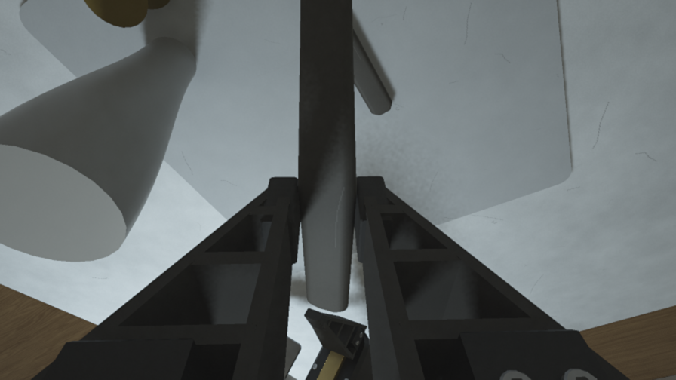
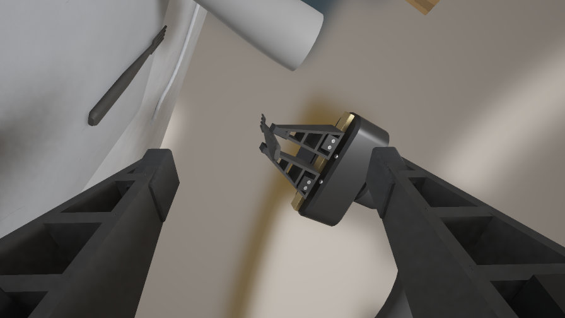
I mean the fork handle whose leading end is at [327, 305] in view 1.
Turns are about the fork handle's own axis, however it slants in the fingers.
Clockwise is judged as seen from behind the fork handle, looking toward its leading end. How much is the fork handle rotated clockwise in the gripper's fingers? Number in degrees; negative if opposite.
+18

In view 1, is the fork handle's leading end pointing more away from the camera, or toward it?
Away

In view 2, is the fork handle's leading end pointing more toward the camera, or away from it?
Toward

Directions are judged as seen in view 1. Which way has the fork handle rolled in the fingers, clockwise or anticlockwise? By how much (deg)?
Clockwise, 18°

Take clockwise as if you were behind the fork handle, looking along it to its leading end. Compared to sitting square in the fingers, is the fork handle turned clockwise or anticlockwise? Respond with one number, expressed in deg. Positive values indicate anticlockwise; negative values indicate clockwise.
-18
